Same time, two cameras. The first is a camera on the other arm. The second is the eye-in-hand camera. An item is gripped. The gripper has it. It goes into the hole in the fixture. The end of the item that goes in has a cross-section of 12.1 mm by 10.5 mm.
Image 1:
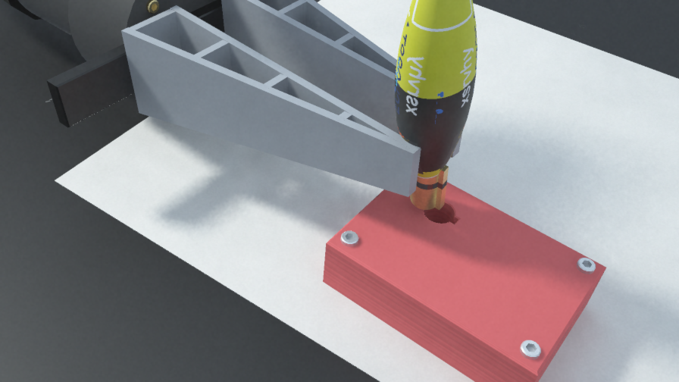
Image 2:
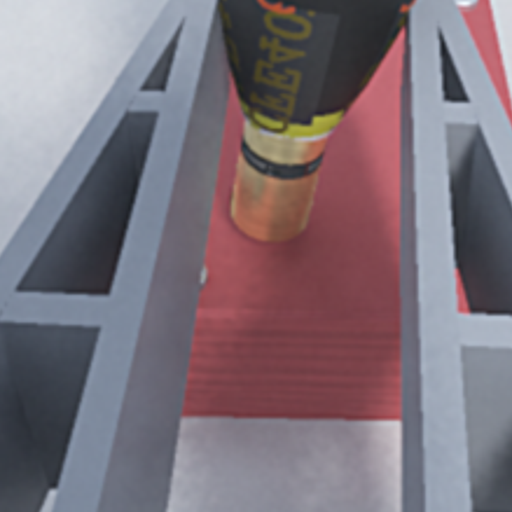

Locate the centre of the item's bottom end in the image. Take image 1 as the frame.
(425, 198)
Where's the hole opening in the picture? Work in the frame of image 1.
(439, 211)
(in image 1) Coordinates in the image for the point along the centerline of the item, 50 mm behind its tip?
(434, 93)
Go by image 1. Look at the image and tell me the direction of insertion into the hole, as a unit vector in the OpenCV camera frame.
[-0.07, 0.71, 0.70]
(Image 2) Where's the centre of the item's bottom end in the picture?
(269, 214)
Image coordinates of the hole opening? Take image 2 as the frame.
(268, 197)
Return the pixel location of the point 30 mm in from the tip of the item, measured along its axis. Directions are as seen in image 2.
(305, 33)
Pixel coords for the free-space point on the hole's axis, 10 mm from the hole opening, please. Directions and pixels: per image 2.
(267, 142)
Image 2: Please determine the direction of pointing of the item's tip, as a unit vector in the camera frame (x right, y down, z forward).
[-0.15, 0.76, 0.64]
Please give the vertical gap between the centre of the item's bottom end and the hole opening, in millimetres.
3 mm
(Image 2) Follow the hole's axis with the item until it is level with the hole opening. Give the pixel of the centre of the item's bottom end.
(269, 227)
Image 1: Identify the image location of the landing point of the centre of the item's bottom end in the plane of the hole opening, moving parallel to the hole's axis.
(424, 203)
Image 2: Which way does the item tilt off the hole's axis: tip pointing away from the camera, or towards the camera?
away
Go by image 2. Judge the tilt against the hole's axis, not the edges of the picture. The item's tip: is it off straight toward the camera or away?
Away, by 2°.
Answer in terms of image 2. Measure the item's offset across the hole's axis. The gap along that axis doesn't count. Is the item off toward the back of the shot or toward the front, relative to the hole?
Toward the front
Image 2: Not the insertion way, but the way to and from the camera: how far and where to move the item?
6 mm farther from the camera
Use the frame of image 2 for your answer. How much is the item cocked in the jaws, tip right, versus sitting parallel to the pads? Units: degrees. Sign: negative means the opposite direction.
-9
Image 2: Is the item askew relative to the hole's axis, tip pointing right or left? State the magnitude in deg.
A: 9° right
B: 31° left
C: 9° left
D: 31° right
C
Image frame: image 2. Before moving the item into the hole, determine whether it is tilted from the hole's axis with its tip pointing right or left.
left
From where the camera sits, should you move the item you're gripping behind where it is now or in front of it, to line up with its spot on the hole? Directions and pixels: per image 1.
In front
